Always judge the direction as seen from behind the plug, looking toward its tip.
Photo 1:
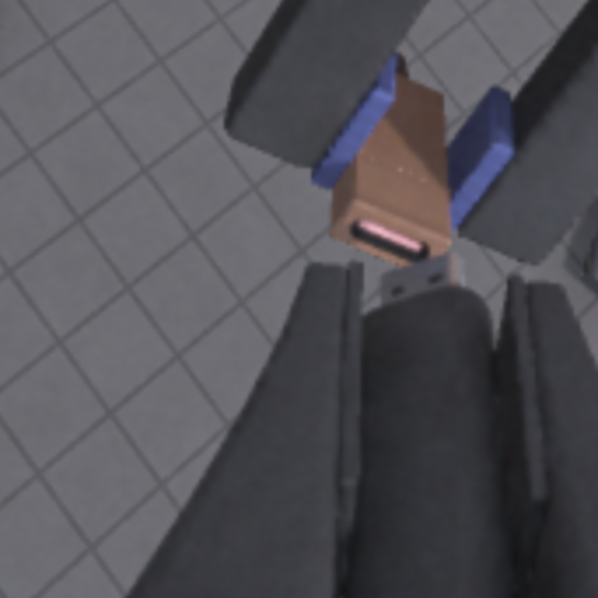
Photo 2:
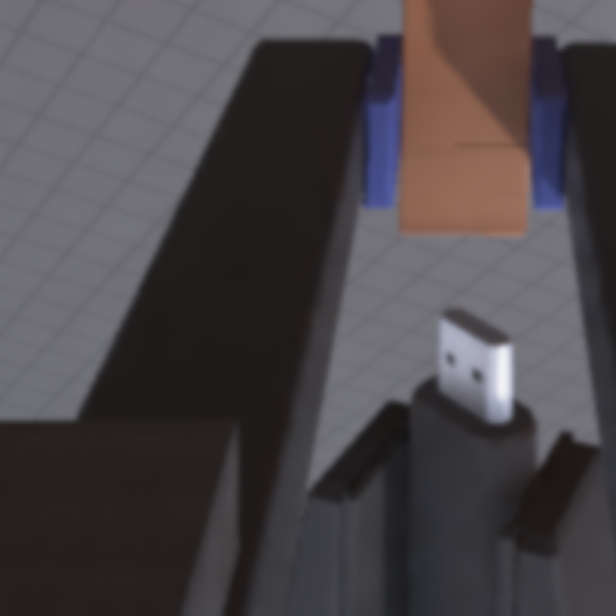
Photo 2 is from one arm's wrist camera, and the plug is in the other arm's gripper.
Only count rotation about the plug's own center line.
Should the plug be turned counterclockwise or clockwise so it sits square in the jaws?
clockwise
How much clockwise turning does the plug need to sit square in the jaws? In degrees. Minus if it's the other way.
28
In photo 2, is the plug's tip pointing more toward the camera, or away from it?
toward
